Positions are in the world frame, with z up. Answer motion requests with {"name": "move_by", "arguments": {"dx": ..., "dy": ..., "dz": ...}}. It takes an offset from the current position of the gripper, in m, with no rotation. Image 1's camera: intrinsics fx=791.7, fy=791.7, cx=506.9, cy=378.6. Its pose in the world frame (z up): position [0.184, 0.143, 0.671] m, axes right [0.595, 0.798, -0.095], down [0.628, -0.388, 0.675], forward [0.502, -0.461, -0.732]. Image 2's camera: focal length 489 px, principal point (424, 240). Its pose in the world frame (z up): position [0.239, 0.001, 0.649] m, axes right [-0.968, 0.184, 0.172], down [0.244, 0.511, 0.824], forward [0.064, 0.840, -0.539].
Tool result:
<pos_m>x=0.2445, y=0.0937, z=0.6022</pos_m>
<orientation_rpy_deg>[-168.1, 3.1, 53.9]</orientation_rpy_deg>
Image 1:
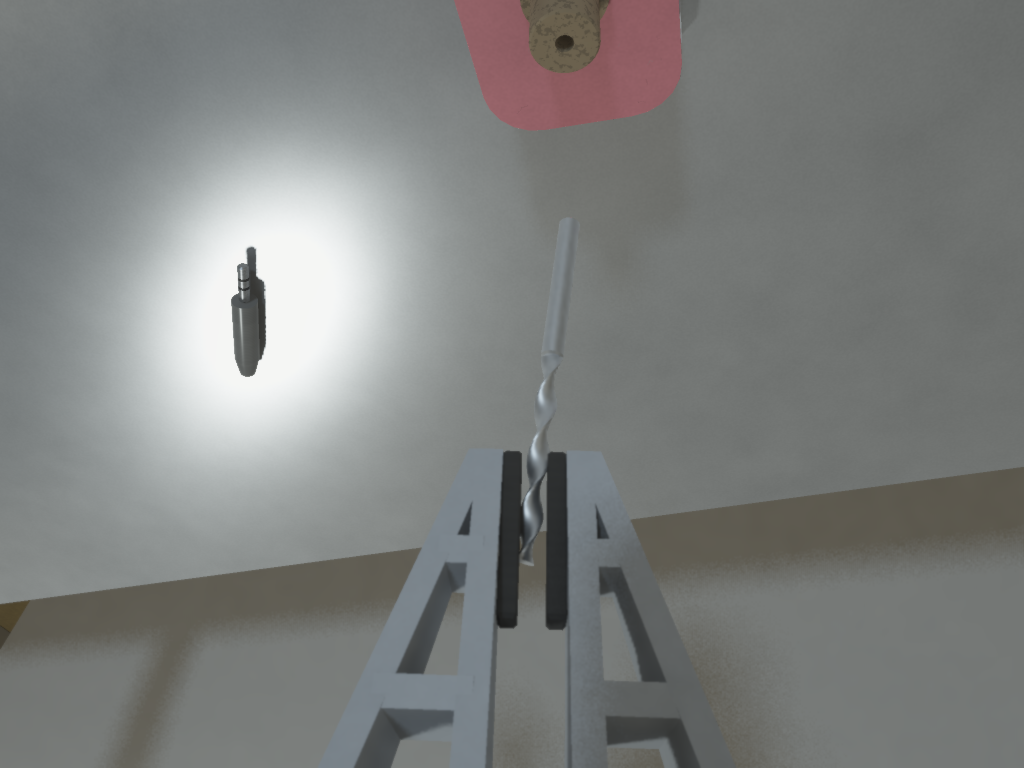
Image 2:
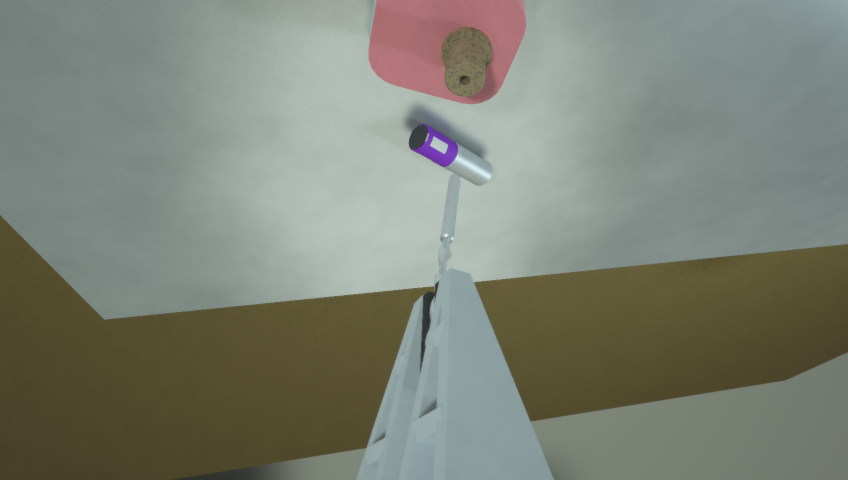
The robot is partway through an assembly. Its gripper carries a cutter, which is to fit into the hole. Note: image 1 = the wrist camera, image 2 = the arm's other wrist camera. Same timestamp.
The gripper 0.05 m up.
{"name": "move_by", "arguments": {"dx": 0.0000, "dy": 0.0000, "dz": 0.0500}}
